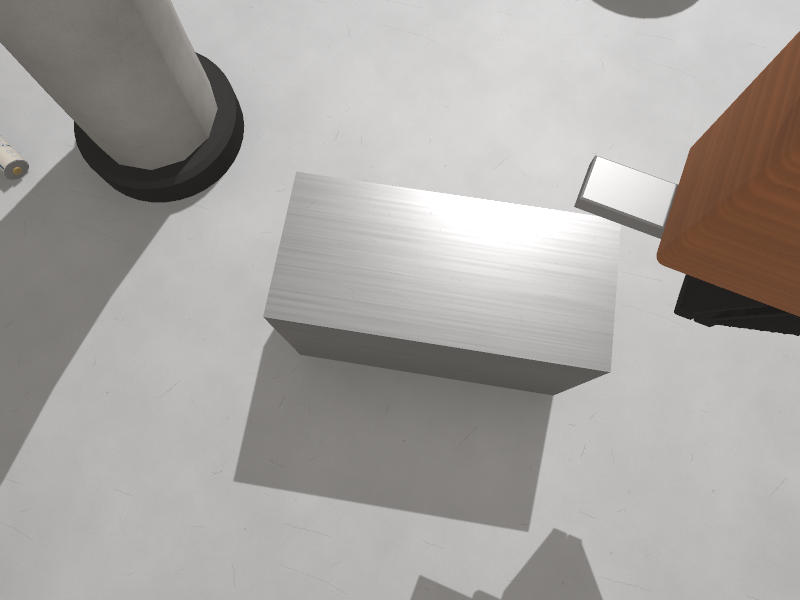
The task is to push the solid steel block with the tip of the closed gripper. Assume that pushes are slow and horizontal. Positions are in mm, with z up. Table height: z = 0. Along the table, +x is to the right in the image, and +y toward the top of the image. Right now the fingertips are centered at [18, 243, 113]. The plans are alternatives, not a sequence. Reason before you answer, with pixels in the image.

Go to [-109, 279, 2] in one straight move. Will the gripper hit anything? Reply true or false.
Path of the gripper's tip: [694, 310] to [349, 294]
Height above the table: 113 mm to 2 mm
After 43 mm, a finger hits the solid steel block at [576, 297].
Answer: true

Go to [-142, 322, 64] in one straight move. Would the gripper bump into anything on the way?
Path of the gripper's tip: [694, 310] to [266, 168]
Height above the table: 113 mm to 64 mm
After 103 mm, a finger hits the solid steel block at [427, 214].
Answer: Yes

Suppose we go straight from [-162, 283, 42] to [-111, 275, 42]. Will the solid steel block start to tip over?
Center of mass: [439, 296]
Path: [230, 264] to [337, 280]
The push is 42 mm up, and the edge of the base is 67 mm past the center of mass.
Tipping takes table friction over about 1.6, and most tables have less.
Answer: No
